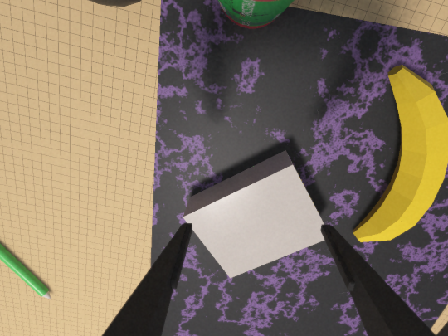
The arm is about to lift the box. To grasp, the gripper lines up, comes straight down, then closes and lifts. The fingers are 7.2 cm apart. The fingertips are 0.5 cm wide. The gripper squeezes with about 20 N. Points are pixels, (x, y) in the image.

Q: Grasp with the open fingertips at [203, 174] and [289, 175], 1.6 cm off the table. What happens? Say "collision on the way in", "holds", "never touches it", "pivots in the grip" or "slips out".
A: collision on the way in
